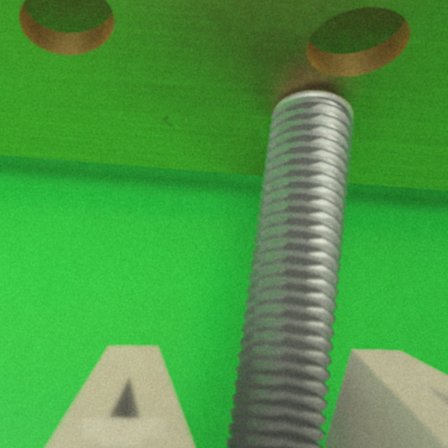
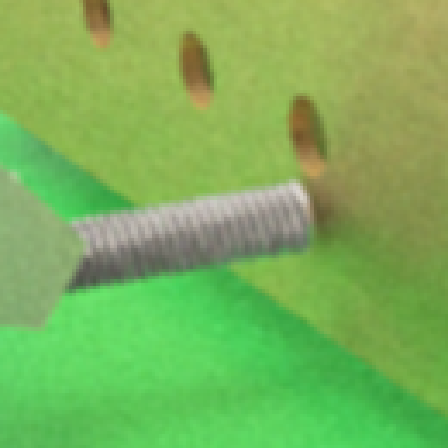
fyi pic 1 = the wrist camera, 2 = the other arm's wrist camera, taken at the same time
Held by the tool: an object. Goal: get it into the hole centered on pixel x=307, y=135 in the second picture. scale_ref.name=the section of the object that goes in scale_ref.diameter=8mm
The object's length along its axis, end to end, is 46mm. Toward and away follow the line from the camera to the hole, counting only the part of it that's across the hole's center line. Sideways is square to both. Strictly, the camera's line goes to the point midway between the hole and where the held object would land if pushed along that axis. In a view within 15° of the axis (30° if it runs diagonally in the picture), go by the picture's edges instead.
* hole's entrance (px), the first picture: [357, 43]
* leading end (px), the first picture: [312, 114]
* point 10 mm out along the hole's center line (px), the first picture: [367, 135]
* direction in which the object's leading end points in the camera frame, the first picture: [0.22, -0.90, 0.37]
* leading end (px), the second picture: [301, 217]
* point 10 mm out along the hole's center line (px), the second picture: [222, 151]
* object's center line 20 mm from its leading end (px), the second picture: [121, 249]
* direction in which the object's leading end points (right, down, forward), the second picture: [0.90, -0.22, 0.37]
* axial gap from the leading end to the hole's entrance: 0.0007 m
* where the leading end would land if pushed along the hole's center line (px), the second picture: [306, 216]
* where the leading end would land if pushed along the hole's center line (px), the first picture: [312, 108]

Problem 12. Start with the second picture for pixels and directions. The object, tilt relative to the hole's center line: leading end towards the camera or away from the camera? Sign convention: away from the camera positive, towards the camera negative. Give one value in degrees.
-8

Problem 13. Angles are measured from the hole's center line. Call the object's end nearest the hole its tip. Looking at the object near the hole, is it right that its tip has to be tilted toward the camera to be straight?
No

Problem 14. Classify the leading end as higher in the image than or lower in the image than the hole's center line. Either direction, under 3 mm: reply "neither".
lower

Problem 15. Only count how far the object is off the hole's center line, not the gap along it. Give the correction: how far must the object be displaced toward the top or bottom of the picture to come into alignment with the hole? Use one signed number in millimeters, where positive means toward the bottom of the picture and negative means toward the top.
-8.3 mm

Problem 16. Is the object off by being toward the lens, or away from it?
Away from the lens, 4.3 mm.

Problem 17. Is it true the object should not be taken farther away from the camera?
Yes

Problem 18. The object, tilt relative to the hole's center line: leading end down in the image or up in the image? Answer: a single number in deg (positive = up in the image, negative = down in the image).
-1
